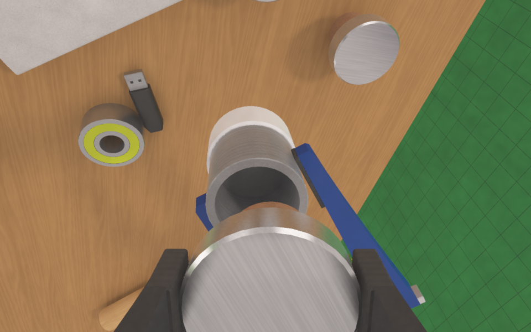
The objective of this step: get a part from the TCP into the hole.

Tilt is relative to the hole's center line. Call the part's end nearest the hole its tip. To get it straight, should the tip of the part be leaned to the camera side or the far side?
Lean it 9° to the camera side.
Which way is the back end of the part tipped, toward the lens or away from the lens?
Toward the lens
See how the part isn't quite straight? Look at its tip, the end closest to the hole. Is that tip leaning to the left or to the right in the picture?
Right
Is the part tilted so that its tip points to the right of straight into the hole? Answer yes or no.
yes
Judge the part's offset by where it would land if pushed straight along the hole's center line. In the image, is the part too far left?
No
